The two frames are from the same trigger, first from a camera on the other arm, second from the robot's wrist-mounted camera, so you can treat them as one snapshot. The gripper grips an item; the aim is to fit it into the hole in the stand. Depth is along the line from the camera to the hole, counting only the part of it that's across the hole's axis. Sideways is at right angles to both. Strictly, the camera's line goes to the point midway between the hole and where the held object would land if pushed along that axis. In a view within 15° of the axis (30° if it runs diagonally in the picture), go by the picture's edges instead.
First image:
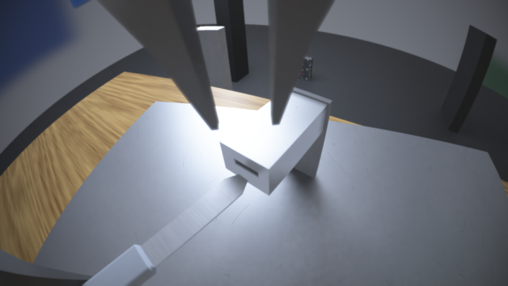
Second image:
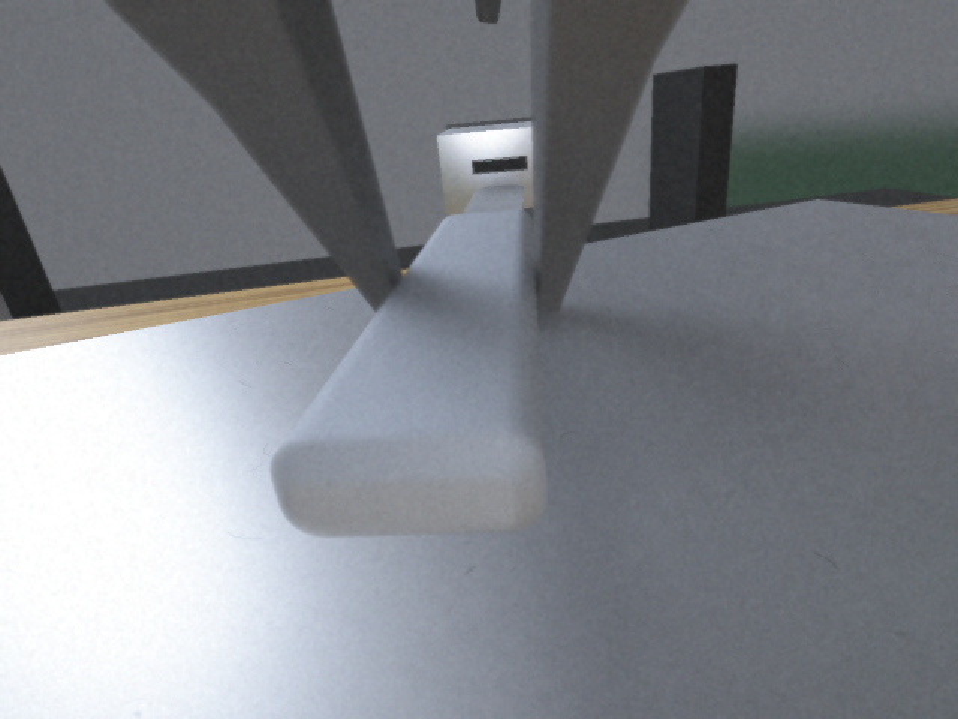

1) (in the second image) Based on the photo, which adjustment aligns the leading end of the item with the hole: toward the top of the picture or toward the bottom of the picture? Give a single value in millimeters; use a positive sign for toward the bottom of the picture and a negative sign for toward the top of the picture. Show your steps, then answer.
Tip at (501, 186), hole at (500, 165)
Gap along the axis ≈ 2.7 mm
Pushed straight in, it lands at (500, 185)
Its miss has a component of 20.2 px toward the bottom of the picture
Scale that way ≈ 3.28 px/mm
Offset = 20.2 / 3.28 = 6.2 mm
=> -6.2
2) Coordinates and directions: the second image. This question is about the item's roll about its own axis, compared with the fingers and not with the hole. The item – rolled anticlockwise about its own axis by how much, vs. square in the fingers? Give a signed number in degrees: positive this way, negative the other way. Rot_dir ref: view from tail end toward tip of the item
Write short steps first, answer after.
Across its tip, its midline runs from (490, 187) to (512, 185)
Square in the fingers, that would run from (490, 187) to (512, 185)
So it's rolled about 0°
=> 0
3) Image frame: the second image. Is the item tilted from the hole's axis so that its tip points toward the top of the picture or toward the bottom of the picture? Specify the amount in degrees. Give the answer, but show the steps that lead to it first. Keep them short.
Tip at (501, 186)
50 mm back along its center line: (492, 214)
If it were straight, that would be at (506, 213)
The difference has a component of 1.5 px toward the bottom of the picture
At about 4.31 px/mm, that's 1.5 / 4.31 = 0.3 mm
Its tail end leans asin(0.3 / 50) = 0° that way
=> 0°
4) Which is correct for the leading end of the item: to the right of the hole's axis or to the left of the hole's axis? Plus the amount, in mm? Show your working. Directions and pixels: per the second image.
Tip at (501, 186), hole at (500, 165)
Gap along the axis ≈ 2.7 mm
Pushed straight in, it lands at (500, 185)
Its miss has a component of 1.0 px to the right
Scale that way ≈ 3.13 px/mm
Offset = 1.0 / 3.13 = 0.3 mm
=> Right, 0.3 mm
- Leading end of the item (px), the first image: (243, 177)
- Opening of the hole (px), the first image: (245, 167)
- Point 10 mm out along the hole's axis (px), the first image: (233, 179)
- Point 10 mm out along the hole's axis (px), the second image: (500, 168)
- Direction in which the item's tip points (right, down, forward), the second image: [0.05, -0.41, 0.91]
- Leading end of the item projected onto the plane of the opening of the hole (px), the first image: (246, 174)
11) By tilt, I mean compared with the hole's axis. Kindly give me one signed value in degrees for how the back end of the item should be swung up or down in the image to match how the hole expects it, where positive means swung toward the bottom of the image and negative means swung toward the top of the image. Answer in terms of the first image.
+3°
